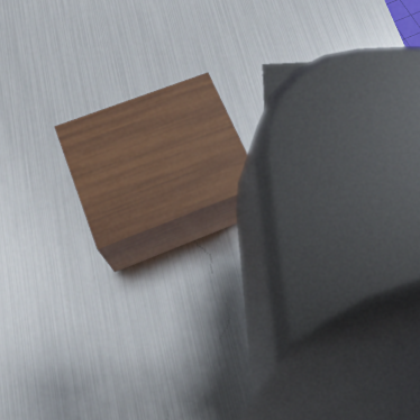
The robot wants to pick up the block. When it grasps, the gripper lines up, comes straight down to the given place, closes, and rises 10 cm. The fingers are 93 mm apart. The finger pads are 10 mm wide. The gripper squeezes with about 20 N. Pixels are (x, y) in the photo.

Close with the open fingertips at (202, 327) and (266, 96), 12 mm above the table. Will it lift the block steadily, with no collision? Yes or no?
No
